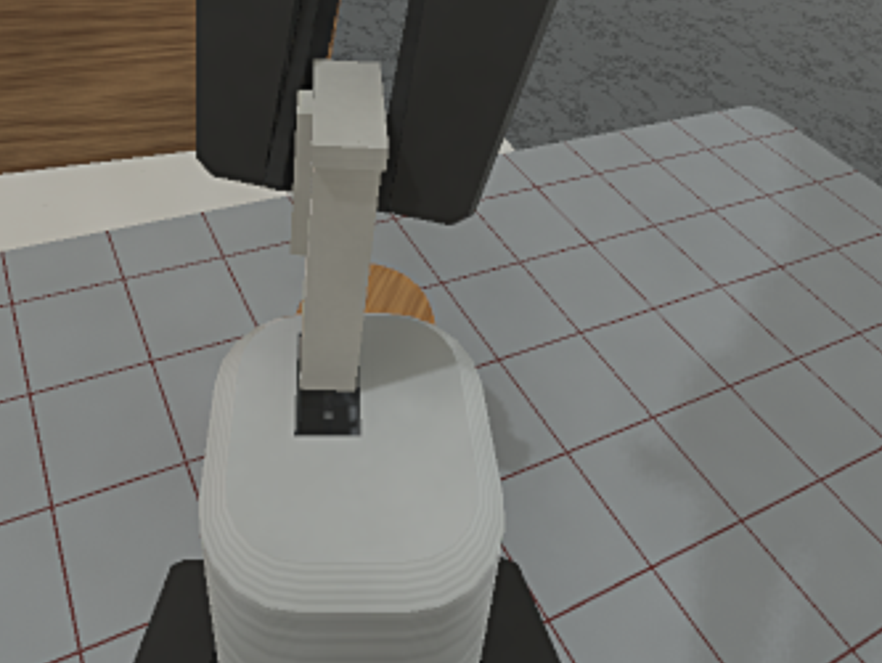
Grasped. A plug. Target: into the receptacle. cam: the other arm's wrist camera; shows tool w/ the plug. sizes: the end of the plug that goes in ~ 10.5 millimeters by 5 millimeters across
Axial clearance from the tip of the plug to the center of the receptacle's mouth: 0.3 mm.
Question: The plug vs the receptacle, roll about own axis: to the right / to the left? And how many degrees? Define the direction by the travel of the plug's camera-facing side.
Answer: 0°
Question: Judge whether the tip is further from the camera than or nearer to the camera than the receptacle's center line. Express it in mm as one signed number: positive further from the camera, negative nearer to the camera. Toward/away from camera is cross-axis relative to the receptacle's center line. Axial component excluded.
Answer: 3.8
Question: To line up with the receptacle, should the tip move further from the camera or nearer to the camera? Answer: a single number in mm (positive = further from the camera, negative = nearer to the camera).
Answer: -3.8
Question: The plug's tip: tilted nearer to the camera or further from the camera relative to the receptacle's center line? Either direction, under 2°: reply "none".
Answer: none
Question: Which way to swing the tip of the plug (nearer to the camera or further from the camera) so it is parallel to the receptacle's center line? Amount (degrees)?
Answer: 0°
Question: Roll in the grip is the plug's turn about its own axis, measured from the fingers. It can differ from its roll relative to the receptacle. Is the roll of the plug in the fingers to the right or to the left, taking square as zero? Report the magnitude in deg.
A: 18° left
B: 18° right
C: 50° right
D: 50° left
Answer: B
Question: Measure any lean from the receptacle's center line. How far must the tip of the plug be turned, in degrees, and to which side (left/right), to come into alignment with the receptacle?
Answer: 4 degrees, right
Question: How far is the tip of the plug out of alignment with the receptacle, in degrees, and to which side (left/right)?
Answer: 4 degrees, left
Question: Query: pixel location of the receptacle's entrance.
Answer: [327, 380]
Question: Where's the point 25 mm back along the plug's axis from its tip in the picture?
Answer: [346, 130]
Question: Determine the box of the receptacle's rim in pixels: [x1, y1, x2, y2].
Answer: [294, 332, 361, 435]
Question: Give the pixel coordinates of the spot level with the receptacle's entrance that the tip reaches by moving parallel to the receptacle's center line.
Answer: [327, 347]
